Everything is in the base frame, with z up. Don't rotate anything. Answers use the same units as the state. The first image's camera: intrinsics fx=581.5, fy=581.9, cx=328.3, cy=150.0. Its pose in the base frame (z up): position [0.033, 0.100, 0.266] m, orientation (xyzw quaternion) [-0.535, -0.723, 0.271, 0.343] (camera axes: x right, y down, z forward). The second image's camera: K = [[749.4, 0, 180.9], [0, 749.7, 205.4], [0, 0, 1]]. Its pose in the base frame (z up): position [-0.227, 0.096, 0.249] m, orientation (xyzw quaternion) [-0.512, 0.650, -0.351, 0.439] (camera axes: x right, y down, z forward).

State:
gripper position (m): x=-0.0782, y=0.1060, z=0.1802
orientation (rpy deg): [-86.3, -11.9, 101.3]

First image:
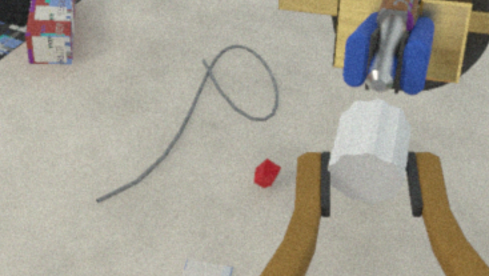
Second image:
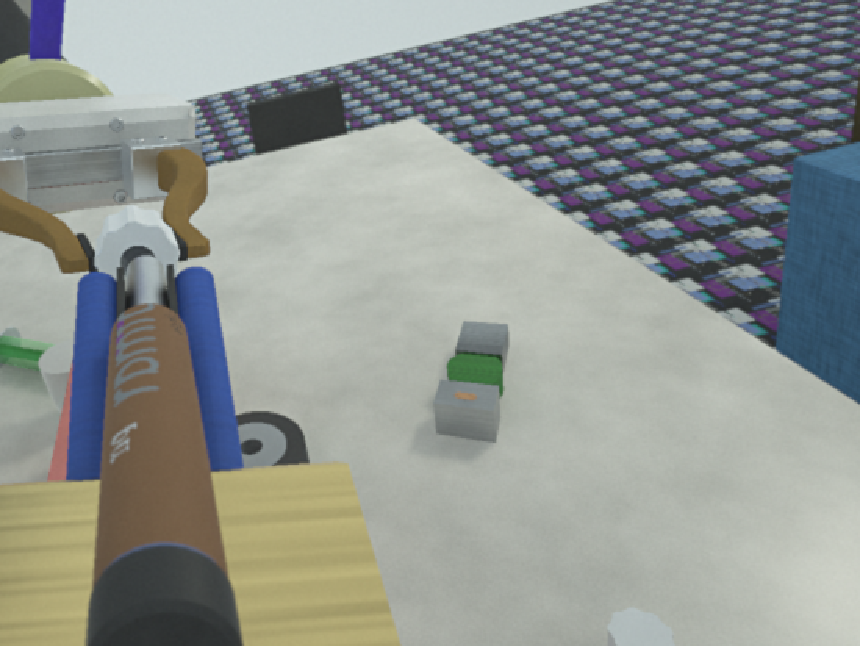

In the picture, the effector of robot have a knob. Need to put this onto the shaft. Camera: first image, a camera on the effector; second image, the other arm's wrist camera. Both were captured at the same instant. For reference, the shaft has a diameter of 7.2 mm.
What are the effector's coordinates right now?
x=-0.0782, y=0.1060, z=0.1802
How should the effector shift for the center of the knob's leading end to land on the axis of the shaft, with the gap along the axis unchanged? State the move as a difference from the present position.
x=0.0003, y=-0.0018, z=0.0021
